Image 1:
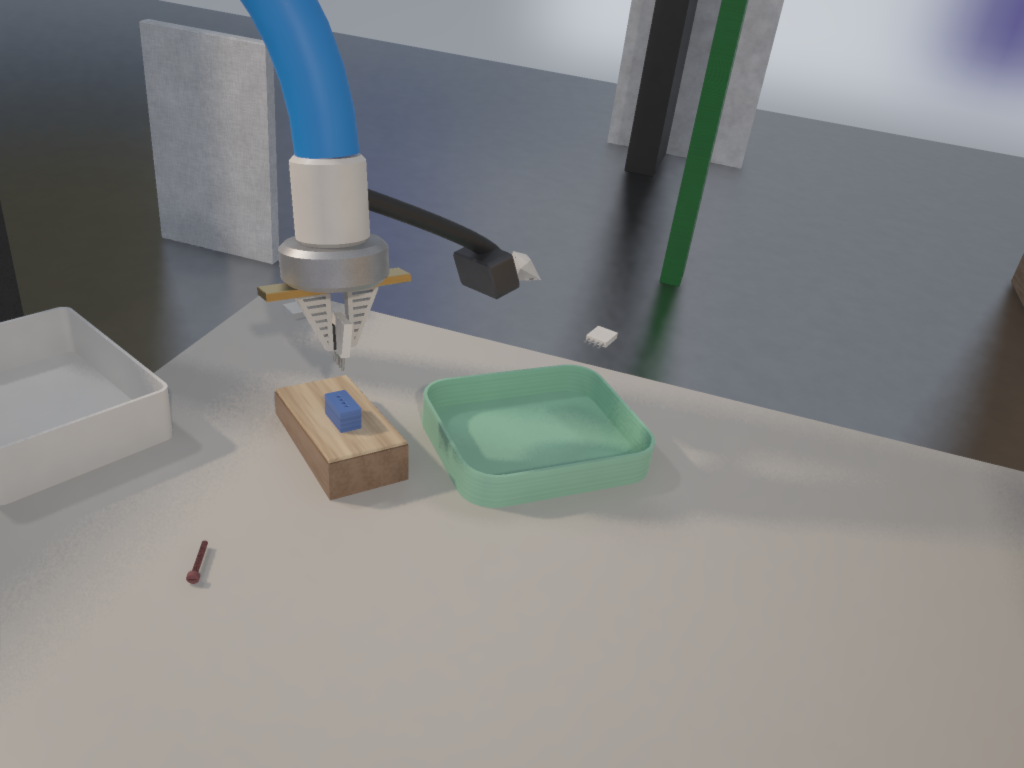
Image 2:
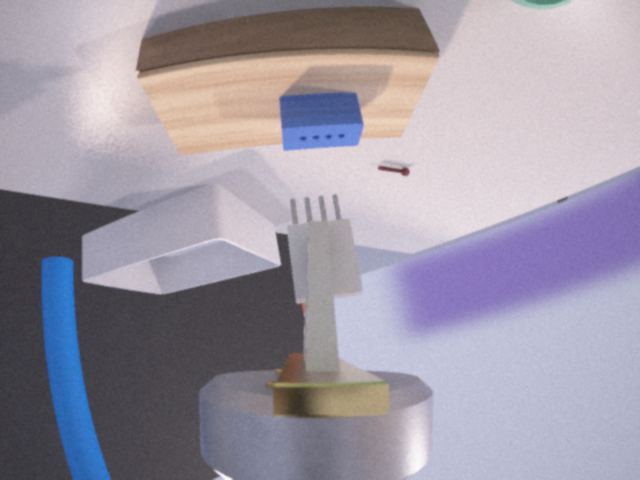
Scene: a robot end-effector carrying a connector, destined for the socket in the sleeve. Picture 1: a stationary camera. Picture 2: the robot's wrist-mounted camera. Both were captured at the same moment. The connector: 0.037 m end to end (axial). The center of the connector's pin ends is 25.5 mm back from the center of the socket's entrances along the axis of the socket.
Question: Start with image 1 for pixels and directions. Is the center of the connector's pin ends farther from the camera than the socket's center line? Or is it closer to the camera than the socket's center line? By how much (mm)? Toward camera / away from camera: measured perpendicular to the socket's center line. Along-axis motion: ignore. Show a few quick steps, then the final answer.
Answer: Image 1: tip at (338, 365), socket at (342, 401)
Image 2: tip at (313, 197), socket at (322, 137)
Let g be the gap along the axis, d the offset away from image 1's camera, and s the offset to the right in image 1
s ≈ -2.3 mm
In image 1 it looks 25.1 mm out along the axis: 0.87 g + 0.49 d = 25.1
In image 2 it looks -6.2 mm across the axis (right is positive): -0.87 d + 0.49 s = -6.2
Solving: g = 25.6 mm, d = 5.8 mm
Final answer: farther, 5.8 mm

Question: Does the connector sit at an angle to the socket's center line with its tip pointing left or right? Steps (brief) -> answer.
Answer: Tip at (338, 365)
30 mm back along its center line: (341, 326)
If it were straight, that would be at (337, 327)
The difference has a component of 4.2 px right
At about 1.47 px/mm, that's 4.2 / 1.47 = 2.9 mm
Its tail end leans asin(2.9 / 30) = 6° that way, so its tip points left
Final answer: left

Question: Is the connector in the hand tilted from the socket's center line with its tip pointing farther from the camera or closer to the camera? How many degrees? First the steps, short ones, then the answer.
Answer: Tip at (338, 365)
30 mm back along its center line: (341, 326)
If it were straight, that would be at (337, 327)
The difference has a component of 0.3 px farther from the camera
At about 0.59 px/mm, that's 0.3 / 0.59 = 0.5 mm
Its tail end leans asin(0.5 / 30) = 1° that way, so its tip points closer to the camera
Final answer: closer, 1 degree

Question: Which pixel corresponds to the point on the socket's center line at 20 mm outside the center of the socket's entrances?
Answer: (342, 376)

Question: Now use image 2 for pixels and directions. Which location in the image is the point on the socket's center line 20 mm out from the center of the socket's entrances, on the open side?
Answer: (329, 182)

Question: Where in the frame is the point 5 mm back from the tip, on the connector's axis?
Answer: (315, 209)

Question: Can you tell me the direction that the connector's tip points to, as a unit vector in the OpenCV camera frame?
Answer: [-0.14, -0.92, 0.37]

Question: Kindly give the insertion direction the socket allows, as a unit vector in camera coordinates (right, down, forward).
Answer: [-0.12, -0.95, 0.28]

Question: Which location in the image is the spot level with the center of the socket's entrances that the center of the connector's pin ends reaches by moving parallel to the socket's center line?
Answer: (306, 138)

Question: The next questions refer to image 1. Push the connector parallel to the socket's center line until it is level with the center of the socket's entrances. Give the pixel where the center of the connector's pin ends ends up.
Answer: (339, 397)
